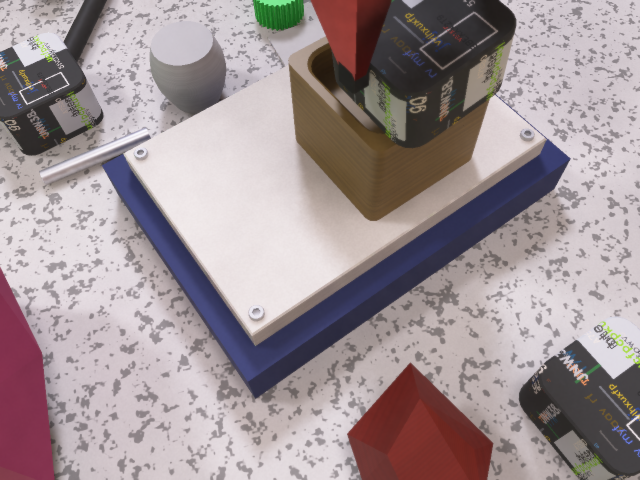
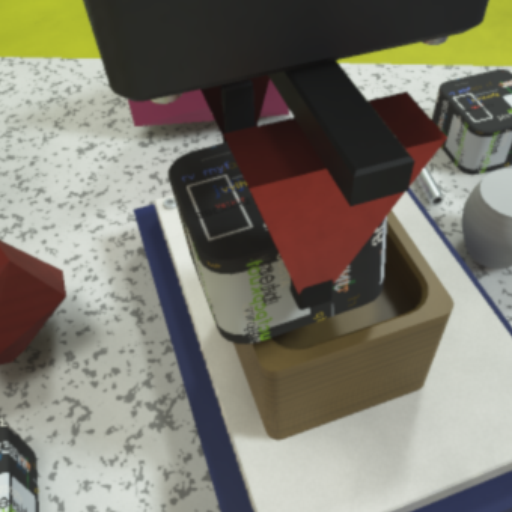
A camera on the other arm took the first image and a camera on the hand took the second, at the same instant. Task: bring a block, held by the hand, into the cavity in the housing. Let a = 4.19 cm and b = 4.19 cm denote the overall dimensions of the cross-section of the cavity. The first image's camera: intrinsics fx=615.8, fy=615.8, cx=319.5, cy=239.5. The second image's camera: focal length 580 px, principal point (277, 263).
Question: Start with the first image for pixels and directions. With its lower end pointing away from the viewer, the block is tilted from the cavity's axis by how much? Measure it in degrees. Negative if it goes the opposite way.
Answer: 6.2

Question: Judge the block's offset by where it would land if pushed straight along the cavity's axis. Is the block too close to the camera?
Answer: Yes.

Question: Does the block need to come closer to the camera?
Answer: No.
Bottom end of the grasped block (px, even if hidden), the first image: (416, 79)
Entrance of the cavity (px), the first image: (390, 69)
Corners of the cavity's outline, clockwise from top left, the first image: (301, 60), (399, 7), (481, 78), (380, 139)
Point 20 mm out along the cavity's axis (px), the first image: (395, 20)
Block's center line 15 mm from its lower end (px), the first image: (418, 46)
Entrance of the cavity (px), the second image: (323, 263)
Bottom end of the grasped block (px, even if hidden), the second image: (281, 266)
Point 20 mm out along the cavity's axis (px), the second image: (327, 210)
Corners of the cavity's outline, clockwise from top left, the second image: (224, 229), (362, 190), (435, 301), (276, 354)
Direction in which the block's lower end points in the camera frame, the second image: [0.09, 0.70, 0.71]
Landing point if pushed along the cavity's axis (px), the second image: (282, 278)
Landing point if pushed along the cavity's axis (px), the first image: (415, 89)
